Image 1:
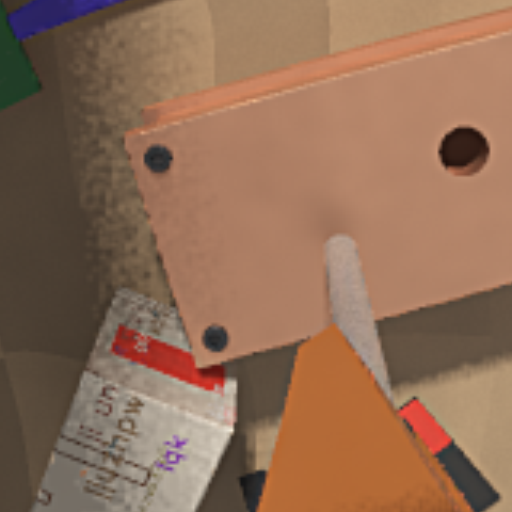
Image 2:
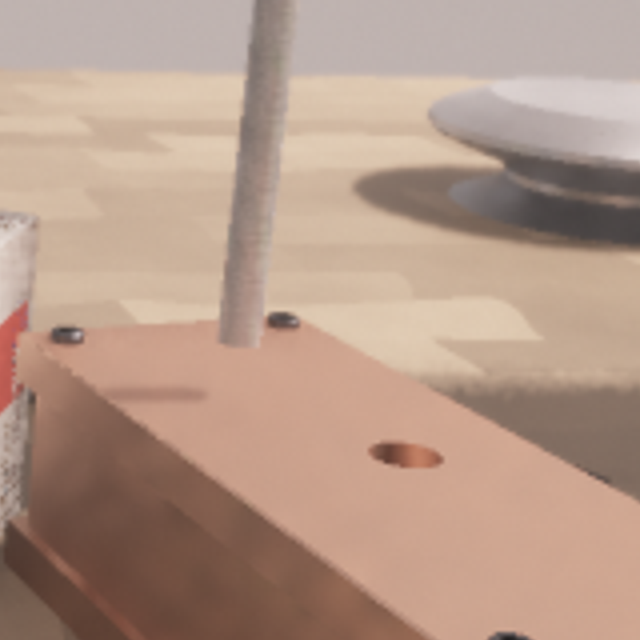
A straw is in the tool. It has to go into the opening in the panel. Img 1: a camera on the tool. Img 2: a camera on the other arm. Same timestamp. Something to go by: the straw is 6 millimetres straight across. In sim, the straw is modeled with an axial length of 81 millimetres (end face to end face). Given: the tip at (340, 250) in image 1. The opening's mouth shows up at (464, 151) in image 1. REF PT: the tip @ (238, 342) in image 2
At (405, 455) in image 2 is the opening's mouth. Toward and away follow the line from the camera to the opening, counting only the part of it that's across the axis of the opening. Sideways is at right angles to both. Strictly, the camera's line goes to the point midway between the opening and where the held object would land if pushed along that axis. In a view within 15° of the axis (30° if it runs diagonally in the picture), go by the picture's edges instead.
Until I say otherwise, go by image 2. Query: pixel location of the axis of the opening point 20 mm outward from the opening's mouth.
(424, 304)
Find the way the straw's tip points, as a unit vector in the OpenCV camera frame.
[-0.08, 0.96, 0.26]
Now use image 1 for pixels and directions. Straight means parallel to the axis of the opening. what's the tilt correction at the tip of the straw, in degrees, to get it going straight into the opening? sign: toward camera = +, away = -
+2°
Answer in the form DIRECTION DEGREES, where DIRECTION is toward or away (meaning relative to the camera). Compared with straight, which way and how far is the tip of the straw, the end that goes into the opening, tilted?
away 2
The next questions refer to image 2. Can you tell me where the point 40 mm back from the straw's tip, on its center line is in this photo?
(271, 50)
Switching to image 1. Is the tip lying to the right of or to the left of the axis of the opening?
Left
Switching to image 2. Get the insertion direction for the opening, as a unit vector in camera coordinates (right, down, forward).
[-0.06, 0.96, 0.28]
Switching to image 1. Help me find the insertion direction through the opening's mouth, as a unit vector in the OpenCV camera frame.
[-0.02, -0.29, 0.96]
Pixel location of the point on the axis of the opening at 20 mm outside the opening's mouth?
(486, 174)
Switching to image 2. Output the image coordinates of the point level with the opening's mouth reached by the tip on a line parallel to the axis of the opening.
(233, 393)
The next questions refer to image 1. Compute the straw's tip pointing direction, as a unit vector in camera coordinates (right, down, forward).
[0.00, -0.27, 0.96]
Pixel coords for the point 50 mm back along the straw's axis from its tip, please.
(358, 348)
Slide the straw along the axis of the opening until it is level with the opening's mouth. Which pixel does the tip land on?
(337, 239)
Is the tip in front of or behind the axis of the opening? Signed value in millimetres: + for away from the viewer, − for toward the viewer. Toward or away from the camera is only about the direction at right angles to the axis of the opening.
3
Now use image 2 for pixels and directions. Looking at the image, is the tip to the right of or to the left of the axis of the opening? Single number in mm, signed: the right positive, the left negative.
-23
